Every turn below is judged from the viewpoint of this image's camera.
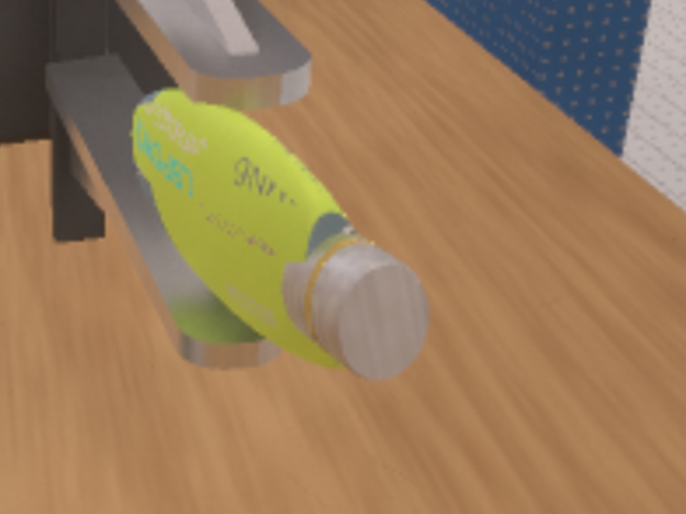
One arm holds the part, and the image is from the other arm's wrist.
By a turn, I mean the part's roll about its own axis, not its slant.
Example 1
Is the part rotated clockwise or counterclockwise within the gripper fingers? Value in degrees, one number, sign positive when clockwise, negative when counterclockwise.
-17.4

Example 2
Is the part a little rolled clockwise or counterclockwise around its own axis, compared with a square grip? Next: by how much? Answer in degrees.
17.4° counterclockwise
